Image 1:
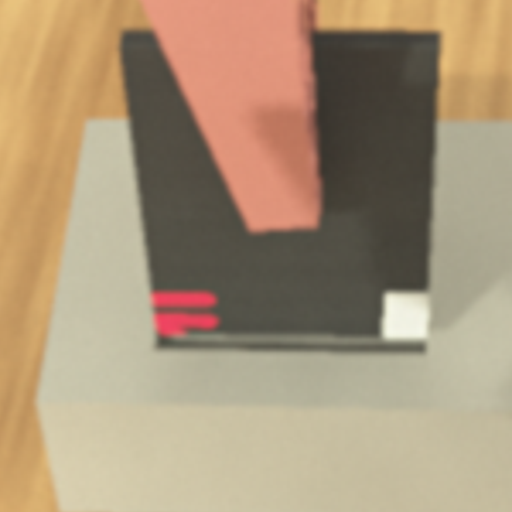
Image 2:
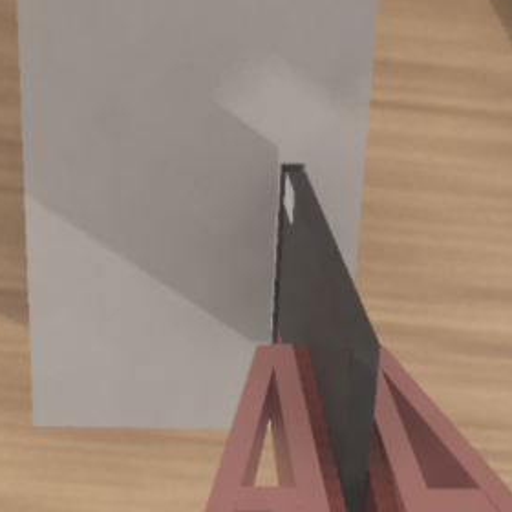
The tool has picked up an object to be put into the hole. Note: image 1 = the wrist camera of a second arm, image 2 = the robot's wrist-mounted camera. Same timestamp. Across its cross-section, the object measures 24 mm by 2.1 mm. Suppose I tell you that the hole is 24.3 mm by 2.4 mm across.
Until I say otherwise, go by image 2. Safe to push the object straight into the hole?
Yes. It's lined up and straight, so slide it straight in.
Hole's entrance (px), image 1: (290, 339)
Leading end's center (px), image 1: (291, 329)
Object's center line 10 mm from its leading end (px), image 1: (287, 248)
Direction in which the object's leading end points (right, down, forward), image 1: [0.05, 0.60, 0.80]
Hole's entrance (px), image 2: (286, 264)
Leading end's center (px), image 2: (289, 271)
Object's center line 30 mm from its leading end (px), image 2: (347, 472)
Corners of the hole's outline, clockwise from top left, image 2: (281, 164), (303, 164), (291, 358), (270, 357)
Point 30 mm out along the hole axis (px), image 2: (339, 456)
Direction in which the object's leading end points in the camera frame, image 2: [0.00, -0.27, 0.96]
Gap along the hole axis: 2 mm
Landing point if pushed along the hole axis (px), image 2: (287, 264)
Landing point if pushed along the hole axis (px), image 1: (291, 340)
